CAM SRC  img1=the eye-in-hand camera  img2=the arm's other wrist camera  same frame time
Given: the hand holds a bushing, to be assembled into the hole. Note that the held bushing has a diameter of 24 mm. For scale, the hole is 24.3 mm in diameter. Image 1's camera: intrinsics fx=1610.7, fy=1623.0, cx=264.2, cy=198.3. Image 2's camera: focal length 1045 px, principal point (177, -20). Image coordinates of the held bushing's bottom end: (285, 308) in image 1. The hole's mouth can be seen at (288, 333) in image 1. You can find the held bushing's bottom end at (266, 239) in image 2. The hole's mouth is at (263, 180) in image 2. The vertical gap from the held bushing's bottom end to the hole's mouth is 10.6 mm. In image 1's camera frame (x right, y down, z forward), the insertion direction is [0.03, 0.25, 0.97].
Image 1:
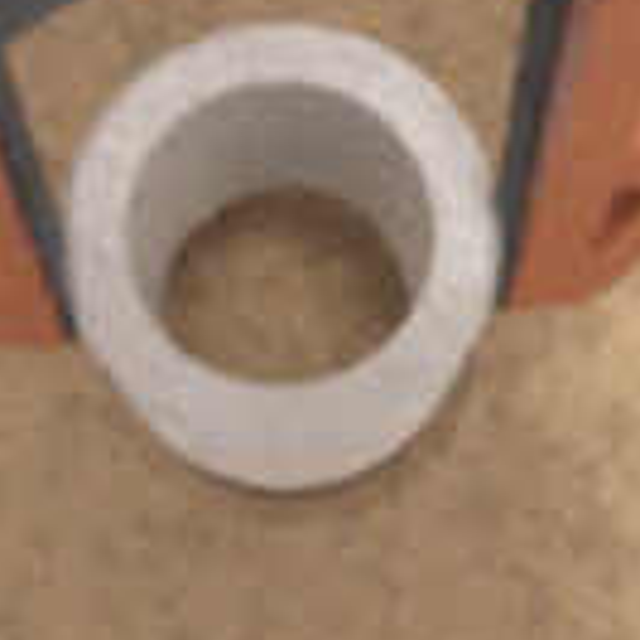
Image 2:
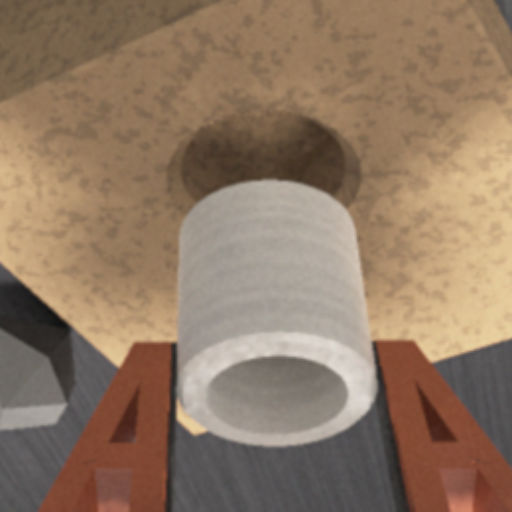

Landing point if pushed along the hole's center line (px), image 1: (287, 334)
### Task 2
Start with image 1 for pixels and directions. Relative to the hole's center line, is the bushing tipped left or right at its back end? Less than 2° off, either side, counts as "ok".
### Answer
ok
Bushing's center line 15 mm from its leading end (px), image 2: (272, 335)
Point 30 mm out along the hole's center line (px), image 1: (281, 243)
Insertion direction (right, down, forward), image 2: [0.02, -0.61, 0.79]
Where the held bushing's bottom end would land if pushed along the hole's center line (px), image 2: (263, 180)
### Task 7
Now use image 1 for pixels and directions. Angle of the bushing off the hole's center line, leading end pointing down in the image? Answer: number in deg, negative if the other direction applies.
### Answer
0.0
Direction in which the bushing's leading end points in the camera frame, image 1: [0.03, 0.25, 0.97]
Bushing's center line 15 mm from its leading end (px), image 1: (282, 261)
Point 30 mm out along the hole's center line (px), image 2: (275, 367)
